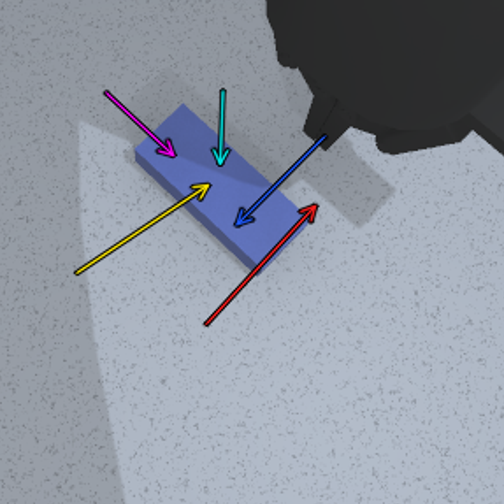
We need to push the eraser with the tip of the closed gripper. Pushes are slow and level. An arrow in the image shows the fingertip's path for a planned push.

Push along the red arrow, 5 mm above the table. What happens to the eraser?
It slides, and turns counterclockwise by about 50° (seen from above).
